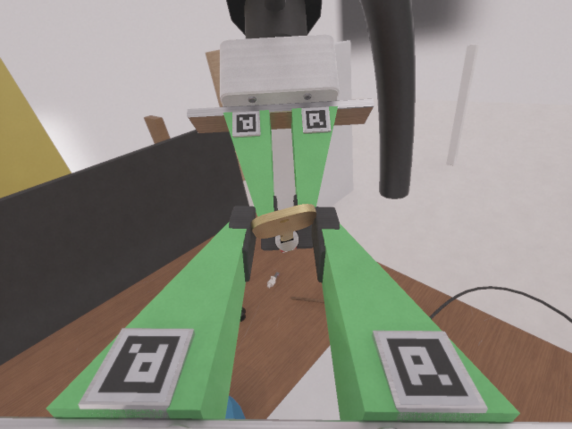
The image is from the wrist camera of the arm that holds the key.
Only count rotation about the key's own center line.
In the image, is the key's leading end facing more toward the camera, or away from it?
away
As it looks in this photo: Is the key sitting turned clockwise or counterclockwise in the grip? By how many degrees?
counterclockwise, 16°
